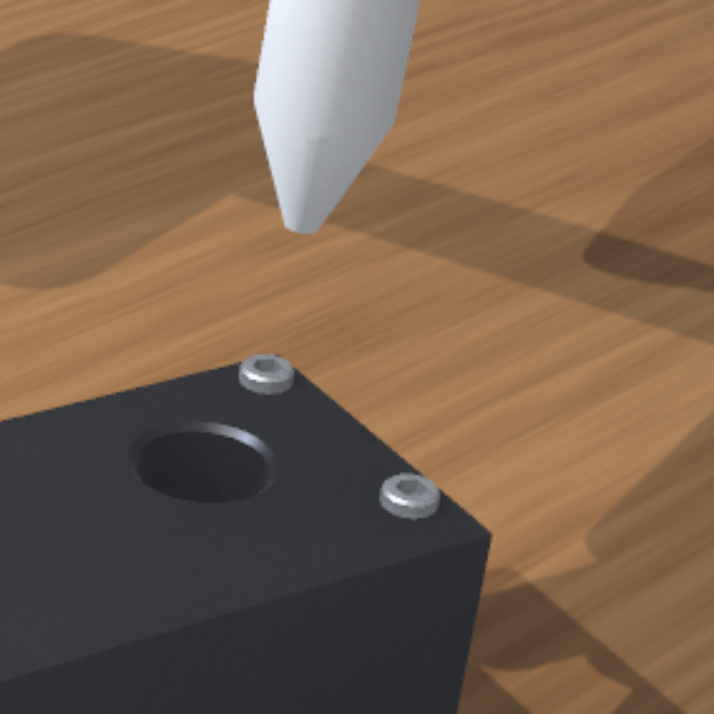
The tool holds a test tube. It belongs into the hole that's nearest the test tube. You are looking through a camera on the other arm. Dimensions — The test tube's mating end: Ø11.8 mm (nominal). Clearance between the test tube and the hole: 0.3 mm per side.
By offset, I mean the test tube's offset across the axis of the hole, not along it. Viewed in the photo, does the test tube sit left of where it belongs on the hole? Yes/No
No
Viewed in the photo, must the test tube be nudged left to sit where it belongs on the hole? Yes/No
Yes
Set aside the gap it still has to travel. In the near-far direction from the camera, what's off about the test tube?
It's too far from the camera.
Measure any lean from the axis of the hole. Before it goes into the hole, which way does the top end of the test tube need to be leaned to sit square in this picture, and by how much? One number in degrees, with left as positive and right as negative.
4°
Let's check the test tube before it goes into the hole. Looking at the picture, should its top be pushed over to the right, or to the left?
Left
